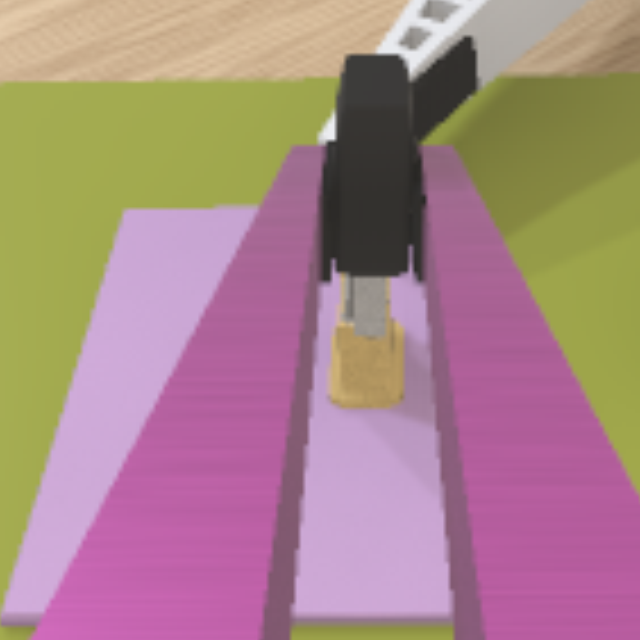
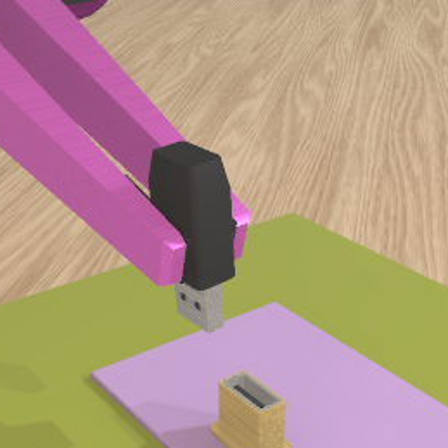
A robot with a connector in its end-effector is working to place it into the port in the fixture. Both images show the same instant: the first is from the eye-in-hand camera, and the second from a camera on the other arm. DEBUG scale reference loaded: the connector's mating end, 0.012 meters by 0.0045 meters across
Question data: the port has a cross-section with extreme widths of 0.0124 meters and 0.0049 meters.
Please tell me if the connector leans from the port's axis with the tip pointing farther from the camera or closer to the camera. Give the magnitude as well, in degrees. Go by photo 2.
1° farther
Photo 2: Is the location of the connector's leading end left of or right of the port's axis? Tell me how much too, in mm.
11 mm left
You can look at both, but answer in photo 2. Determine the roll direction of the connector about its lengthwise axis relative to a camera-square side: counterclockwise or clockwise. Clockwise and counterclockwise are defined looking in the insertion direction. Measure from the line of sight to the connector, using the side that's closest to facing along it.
counterclockwise
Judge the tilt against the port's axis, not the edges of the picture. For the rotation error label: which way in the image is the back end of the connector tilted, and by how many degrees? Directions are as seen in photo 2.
Left, 3°
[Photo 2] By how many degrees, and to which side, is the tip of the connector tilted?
3° to the right
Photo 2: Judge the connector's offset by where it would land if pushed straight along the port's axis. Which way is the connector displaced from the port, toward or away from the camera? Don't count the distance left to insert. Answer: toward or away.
away
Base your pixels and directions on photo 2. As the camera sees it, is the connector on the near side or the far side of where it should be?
the far side
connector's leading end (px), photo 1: [369, 309]
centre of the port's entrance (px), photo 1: [364, 294]
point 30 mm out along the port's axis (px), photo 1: [357, 129]
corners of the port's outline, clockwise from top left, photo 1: [350, 269], [381, 269], [379, 320], [347, 320]
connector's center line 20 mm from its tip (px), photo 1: [372, 192]
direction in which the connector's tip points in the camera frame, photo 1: [-0.02, 0.88, 0.48]
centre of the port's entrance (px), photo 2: [251, 391]
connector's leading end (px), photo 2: [200, 319]
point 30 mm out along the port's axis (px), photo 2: [254, 266]
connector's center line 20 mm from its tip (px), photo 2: [193, 237]
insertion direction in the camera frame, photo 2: [0.00, 0.79, 0.61]
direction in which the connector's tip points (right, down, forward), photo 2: [0.05, 0.78, 0.63]
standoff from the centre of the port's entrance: 11 mm
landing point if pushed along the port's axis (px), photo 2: [201, 359]
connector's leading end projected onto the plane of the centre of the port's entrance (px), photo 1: [371, 368]
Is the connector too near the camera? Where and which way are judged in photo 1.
Yes
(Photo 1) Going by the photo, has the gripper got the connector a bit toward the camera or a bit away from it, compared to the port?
A bit toward the camera, 17 mm.
